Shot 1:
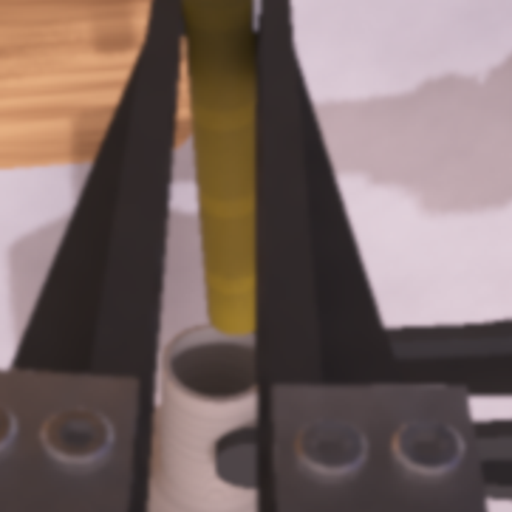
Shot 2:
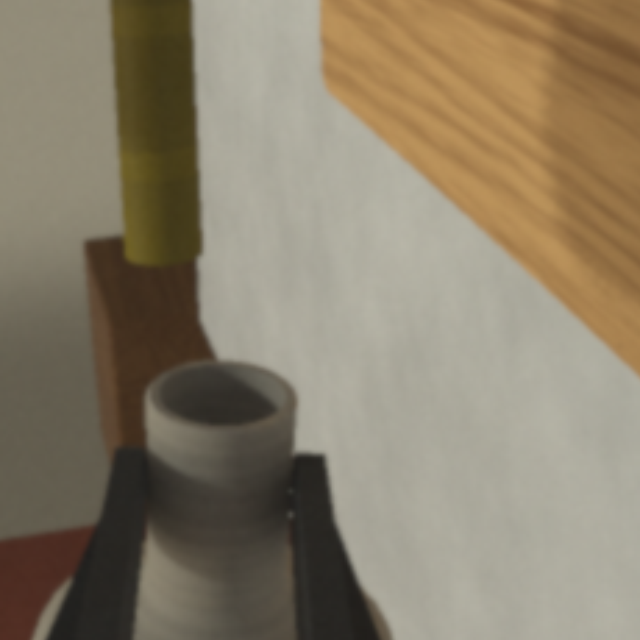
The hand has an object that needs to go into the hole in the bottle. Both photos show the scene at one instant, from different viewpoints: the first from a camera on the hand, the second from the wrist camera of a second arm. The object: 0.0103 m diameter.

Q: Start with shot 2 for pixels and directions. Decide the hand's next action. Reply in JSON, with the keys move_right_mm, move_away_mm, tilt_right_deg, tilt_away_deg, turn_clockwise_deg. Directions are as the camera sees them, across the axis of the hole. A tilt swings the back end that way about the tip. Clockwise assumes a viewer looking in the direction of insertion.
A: {"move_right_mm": 8.3, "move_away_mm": 2.6, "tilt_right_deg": 4, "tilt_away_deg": -5, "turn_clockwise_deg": 0}
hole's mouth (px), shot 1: [217, 361]
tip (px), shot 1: [236, 313]
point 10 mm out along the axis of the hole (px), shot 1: [219, 326]
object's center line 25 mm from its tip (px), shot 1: [230, 213]
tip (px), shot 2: [164, 253]
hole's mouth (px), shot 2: [222, 393]
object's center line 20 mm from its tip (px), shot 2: [156, 103]
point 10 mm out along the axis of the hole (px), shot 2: [224, 330]
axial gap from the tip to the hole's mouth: 22.3 mm
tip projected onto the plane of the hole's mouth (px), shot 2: [162, 401]
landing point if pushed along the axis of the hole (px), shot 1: [232, 395]

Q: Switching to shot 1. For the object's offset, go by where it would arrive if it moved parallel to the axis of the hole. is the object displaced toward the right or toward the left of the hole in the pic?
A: toward the right

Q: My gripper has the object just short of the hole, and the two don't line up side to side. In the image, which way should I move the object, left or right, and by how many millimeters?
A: Left, 3.0 mm

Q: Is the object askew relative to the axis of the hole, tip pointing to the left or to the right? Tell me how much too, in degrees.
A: right, 4.4 degrees

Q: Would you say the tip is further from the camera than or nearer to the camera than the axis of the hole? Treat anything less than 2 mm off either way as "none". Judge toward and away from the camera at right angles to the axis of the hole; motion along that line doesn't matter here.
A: nearer

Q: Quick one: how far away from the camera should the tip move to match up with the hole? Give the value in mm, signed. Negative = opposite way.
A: 8.2
